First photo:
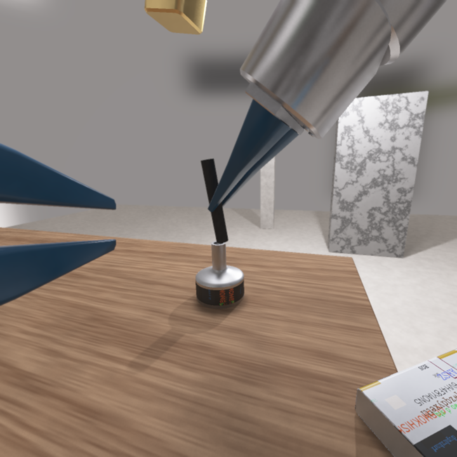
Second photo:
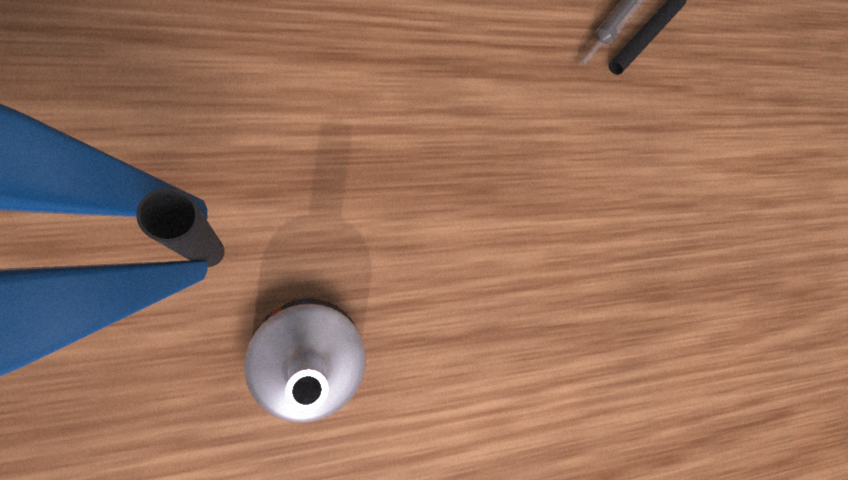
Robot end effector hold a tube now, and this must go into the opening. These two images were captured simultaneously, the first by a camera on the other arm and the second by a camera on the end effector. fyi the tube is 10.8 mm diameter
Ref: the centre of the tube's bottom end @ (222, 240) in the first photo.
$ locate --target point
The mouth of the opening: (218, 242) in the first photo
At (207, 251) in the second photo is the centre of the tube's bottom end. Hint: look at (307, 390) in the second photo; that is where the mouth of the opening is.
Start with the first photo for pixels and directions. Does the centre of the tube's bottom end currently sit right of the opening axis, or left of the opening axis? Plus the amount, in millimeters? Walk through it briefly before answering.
Leading end at (222, 240), opening at (218, 242)
Gap along the axis ≈ 23.2 mm
Pushed straight in, it lands at (223, 265)
Its miss has a component of 4.0 px right
Scale that way ≈ 0.96 px/mm
Offset = 4.0 / 0.96 = 4.2 mm
=> right, 4.2 mm
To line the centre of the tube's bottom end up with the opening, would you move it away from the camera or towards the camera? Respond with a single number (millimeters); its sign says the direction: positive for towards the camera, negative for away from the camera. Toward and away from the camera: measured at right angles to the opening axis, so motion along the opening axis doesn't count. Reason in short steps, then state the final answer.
The first photo: leading end at (222, 240), opening at (218, 242)
The second photo: leading end at (207, 251), opening at (307, 390)
Let g be the gap along the axis, d the offset away from the first photo's camera, and s the offset to the right in the first photo
s ≈ 4.1 mm
In the first photo it looks 1.7 mm out along the axis: 0.95 g + 0.31 d = 1.7
In the second photo it looks -47.8 mm out along the axis: 0.31 g + 0.85 d + 0.42 s = -47.8
Solving: g = 23.6 mm, d = -66.9 mm
=> -66.9
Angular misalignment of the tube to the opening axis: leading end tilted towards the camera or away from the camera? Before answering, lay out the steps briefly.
If it were straight, the tube would be seen about 73° from end-on
It's seen about 69° from end-on
Its tail end leans 73 - 69 = 4° towards the camera, so its leading end points away from the camera
=> away
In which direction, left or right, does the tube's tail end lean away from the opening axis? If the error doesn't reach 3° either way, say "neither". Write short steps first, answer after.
Leading end at (222, 240)
50 mm back along its center line: (212, 185)
If it were straight, that would be at (220, 184)
The difference has a component of 8.4 px left
At about 1.2 px/mm, that's 8.4 / 1.2 = 7.0 mm
Its tail end leans asin(7.0 / 50) = 8° that way, so its leading end points right
=> left
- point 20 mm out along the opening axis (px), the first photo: (217, 226)
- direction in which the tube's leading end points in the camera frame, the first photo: [0.16, 0.94, 0.31]
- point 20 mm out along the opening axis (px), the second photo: (307, 408)
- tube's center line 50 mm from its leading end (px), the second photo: (184, 230)
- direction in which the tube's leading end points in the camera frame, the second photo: [-0.34, 0.13, 0.93]
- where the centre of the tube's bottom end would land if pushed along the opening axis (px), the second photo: (220, 250)
